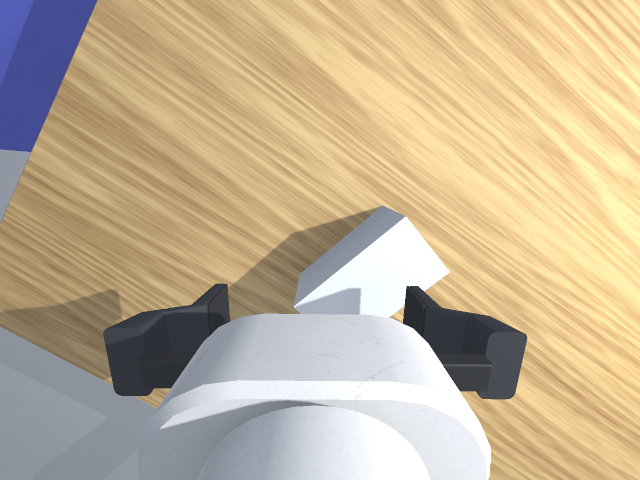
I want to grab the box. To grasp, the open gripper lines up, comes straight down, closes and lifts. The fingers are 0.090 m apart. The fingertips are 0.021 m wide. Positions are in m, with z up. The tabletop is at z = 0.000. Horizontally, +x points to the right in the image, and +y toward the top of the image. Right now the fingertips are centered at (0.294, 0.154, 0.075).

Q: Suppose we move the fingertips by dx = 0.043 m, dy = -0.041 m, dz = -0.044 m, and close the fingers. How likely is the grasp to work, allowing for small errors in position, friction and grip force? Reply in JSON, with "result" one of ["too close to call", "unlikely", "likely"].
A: {"result": "unlikely"}

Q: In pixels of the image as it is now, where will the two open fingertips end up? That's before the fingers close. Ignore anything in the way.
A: (314, 327) and (441, 328)

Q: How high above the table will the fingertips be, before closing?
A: 0.030 m
